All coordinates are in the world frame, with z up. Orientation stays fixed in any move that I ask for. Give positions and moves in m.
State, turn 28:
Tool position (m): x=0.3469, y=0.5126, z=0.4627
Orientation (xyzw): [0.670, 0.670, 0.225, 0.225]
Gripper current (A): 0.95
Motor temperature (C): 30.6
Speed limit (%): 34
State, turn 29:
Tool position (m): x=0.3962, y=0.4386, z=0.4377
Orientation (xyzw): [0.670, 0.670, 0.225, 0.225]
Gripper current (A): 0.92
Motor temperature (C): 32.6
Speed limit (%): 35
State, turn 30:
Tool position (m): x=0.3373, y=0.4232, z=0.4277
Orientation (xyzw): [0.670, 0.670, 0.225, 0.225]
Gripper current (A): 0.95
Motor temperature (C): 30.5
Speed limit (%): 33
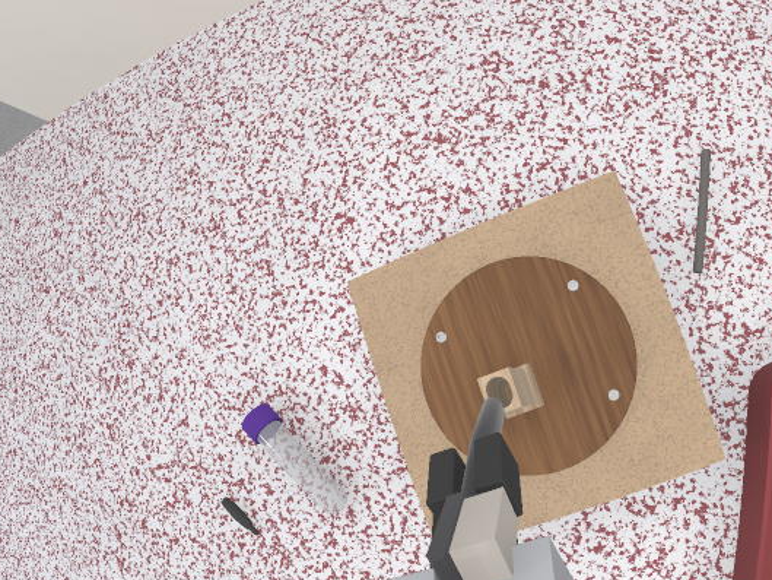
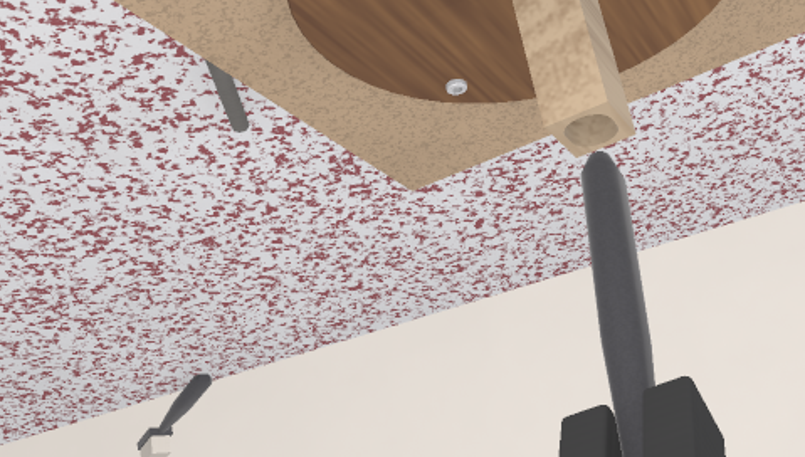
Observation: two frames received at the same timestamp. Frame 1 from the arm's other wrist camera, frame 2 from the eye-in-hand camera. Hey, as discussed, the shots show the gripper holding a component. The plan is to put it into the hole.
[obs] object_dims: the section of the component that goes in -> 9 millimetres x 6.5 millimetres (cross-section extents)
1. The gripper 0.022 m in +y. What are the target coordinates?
x=0.3373, y=0.4452, z=0.4277
